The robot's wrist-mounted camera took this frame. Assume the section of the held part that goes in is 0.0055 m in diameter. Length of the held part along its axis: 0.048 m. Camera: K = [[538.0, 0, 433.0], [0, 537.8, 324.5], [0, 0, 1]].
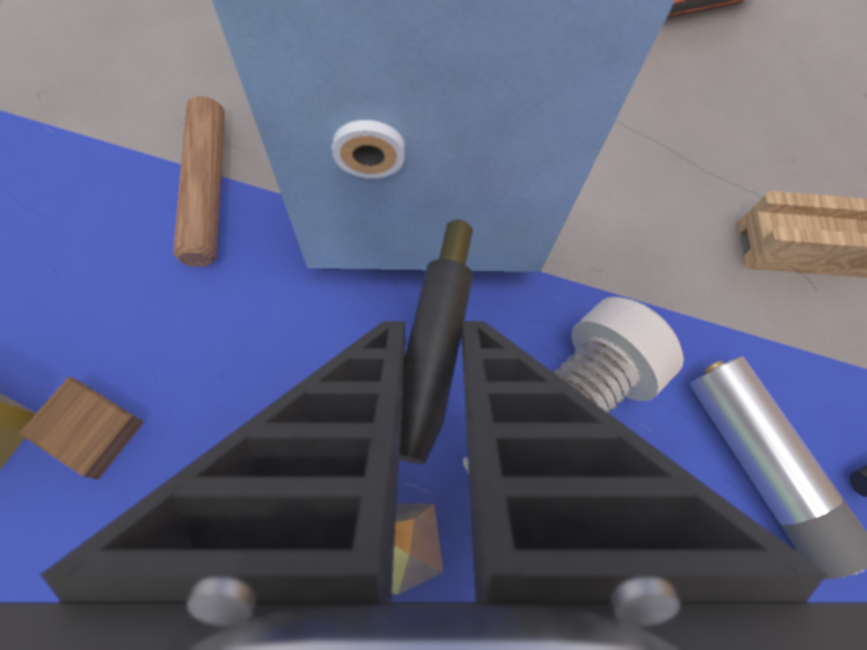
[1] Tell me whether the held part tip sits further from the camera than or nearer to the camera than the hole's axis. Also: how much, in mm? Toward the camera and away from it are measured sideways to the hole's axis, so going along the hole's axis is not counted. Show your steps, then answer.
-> Leading end at (460, 225), hole at (368, 155)
Gap along the axis ≈ 4.0 mm
Pushed straight in, it lands at (459, 208)
Its miss has a component of 51.3 px further from the camera
Scale that way ≈ 3.25 px/mm
Offset = 51.3 / 3.25 = 15.8 mm
Answer: further, 15.8 mm
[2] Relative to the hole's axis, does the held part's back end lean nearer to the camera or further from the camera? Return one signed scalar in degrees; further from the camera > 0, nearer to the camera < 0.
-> -1
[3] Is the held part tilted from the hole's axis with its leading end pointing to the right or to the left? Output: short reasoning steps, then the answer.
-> Leading end at (460, 225)
30 mm back along its center line: (429, 362)
If it were straight, that would be at (464, 366)
The difference has a component of 34.9 px to the left
At about 5.52 px/mm, that's 34.9 / 5.52 = 6.3 mm
Its back end leans asin(6.3 / 30) = 12° that way, so its leading end points to the right
Answer: right
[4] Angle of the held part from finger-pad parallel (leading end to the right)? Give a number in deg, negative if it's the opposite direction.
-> +12
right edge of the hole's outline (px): (385, 155)
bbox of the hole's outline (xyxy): [352, 144, 384, 166]
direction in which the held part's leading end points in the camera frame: [0.20, -0.90, 0.39]
